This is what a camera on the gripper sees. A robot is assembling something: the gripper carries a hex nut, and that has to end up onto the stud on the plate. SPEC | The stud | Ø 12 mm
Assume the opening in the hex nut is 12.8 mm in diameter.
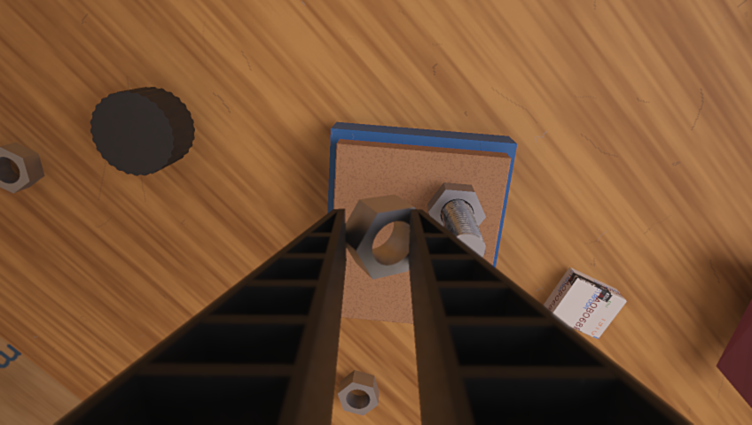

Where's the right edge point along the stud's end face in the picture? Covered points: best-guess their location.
(485, 248)
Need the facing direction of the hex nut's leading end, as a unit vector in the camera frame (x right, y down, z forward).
[-0.49, -0.37, 0.79]
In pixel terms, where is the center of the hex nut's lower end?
(374, 228)
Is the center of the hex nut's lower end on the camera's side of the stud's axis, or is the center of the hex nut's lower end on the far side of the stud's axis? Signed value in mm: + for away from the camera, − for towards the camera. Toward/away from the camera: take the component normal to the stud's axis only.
-16.9
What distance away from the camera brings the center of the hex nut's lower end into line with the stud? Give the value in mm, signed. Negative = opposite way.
16.9
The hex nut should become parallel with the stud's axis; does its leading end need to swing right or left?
Right
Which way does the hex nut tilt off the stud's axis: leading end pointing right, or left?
Left
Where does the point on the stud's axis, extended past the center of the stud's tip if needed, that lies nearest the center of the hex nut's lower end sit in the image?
(475, 274)
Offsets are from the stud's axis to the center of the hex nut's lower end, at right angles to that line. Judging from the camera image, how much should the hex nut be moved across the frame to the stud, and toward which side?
27.0 mm toward the right
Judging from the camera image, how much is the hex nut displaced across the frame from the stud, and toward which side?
27.0 mm toward the left
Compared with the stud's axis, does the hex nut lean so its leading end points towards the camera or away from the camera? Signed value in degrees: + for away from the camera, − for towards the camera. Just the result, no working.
-10
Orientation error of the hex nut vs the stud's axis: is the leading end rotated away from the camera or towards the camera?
Towards
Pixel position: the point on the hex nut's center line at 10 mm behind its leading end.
(393, 243)
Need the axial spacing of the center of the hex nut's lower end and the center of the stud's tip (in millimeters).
17.2 mm
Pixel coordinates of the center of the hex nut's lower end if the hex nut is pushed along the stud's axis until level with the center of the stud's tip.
(377, 208)
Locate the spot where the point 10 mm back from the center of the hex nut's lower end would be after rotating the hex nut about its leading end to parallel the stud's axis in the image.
(372, 242)
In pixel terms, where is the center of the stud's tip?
(467, 250)
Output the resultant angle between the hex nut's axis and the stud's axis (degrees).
33°
